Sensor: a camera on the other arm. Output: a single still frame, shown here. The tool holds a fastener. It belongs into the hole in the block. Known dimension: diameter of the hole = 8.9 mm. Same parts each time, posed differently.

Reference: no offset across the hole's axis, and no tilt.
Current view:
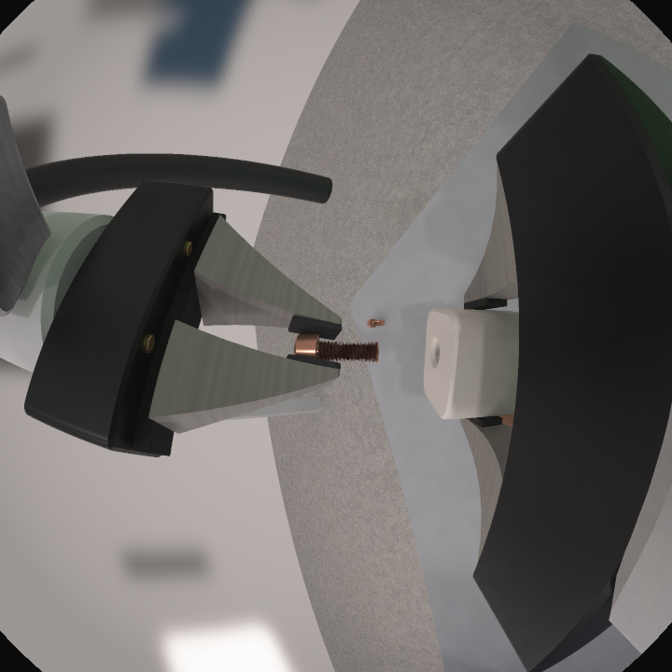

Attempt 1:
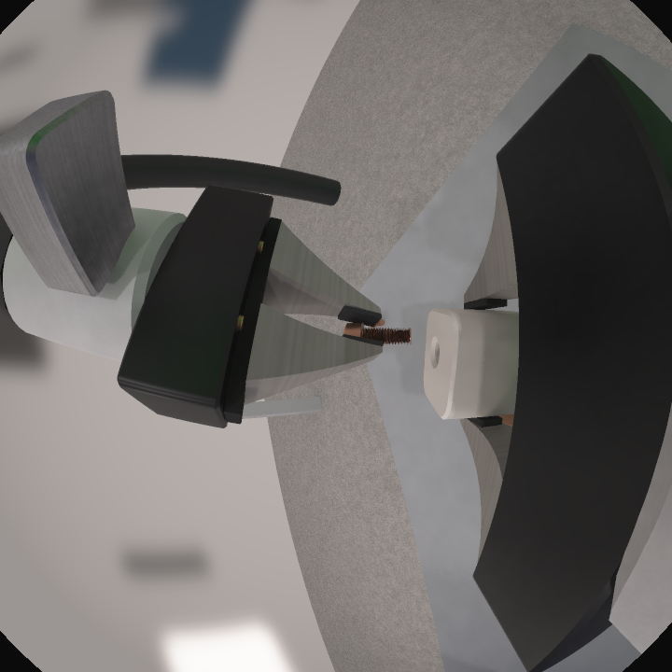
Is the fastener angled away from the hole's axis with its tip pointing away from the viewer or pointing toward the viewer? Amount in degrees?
Toward, 11.8 deg
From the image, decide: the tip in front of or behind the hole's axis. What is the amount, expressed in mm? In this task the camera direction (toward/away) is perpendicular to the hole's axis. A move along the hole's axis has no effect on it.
Behind, 21 mm
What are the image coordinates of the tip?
[410, 336]
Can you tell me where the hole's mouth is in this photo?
[434, 352]
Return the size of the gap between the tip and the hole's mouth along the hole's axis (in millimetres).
5 mm

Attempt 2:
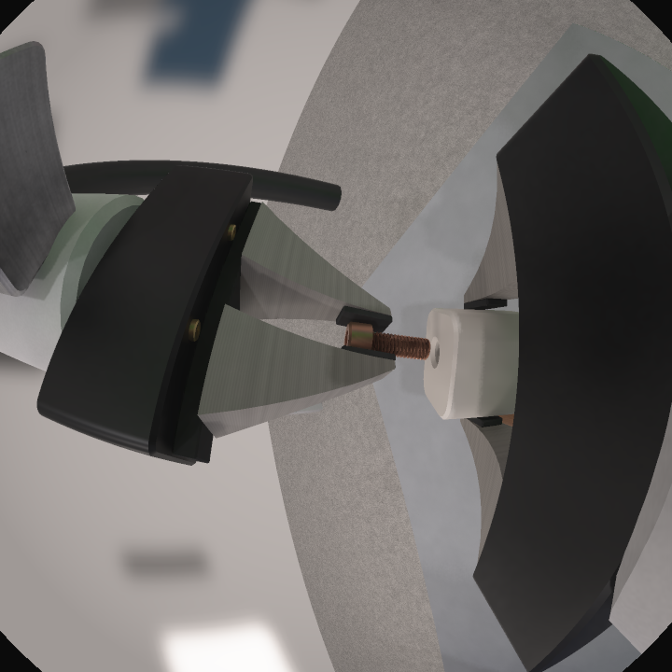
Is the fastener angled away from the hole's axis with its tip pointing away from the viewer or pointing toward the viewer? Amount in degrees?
Away, 8.9 deg
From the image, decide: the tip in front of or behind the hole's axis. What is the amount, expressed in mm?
In front, 2 mm
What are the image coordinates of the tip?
[426, 349]
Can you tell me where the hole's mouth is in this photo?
[434, 352]
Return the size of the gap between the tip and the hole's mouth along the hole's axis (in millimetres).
4 mm

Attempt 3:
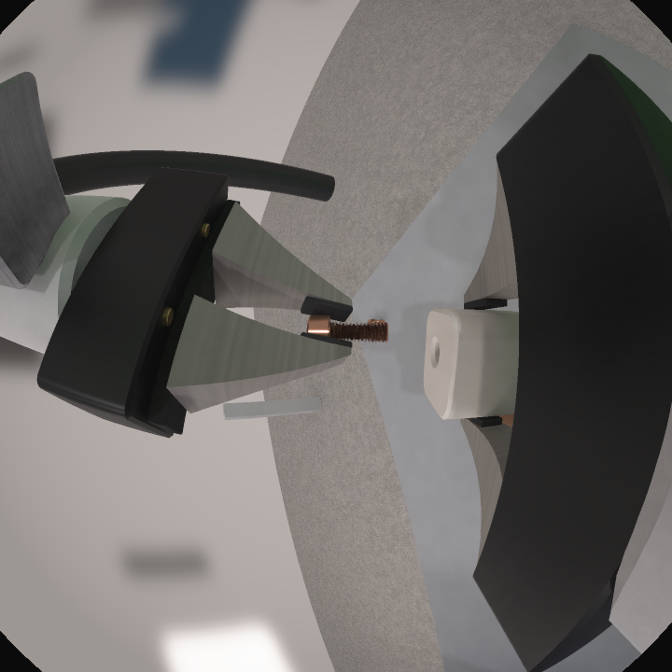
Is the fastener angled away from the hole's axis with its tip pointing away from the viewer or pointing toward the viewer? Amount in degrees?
Away, 0.1 deg
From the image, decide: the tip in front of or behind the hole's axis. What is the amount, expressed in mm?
Behind, 4 mm
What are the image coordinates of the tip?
[387, 332]
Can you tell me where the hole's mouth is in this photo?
[434, 352]
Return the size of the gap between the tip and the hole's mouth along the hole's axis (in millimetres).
17 mm
